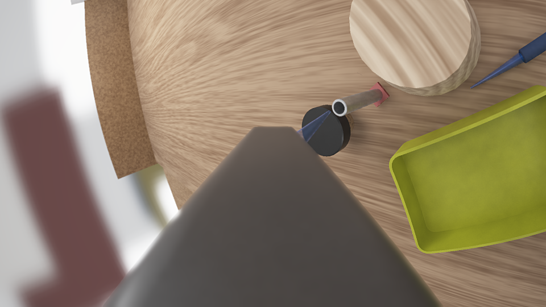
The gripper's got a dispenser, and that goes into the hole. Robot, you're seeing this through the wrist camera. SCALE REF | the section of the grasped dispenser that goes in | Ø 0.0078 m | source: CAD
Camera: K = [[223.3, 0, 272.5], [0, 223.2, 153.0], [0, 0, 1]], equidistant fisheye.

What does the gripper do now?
Tilt the dispenser's rear end 9 degrees up in the image and 14 degrees away from the camera, pivoting on its tip. Shift the dispenser 3.5 mm away from the camera. Then slide it straight in.
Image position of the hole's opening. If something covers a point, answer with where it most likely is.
(339, 107)
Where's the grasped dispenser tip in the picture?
(329, 111)
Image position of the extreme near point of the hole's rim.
(344, 106)
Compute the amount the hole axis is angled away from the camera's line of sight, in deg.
32
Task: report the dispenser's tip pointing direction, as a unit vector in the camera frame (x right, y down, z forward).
[0.50, -0.42, 0.75]
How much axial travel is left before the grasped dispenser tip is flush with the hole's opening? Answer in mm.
17.0 mm
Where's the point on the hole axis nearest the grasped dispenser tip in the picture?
(324, 112)
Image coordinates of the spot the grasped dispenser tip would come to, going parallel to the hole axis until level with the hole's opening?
(343, 106)
